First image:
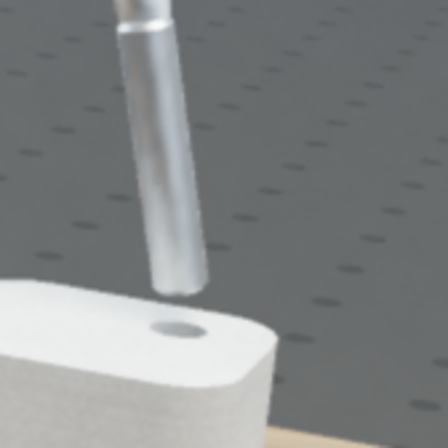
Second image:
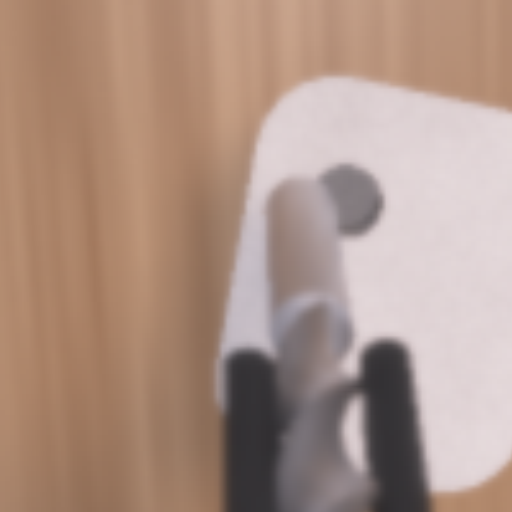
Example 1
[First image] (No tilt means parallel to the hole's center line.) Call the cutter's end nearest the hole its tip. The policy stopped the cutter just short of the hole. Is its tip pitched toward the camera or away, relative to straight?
Its tip is pitched away from the camera.

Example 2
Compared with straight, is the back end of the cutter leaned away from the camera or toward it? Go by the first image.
Toward the camera

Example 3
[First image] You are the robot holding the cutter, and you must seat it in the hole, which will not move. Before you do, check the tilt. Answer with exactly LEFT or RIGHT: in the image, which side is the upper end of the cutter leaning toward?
LEFT

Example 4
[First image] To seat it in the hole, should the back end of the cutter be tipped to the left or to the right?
right

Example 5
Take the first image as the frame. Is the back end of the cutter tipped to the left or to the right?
left

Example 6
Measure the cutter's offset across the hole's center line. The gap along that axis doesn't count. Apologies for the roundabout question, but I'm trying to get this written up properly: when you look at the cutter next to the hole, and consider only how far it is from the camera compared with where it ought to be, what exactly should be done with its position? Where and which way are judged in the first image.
Move it closer to the camera
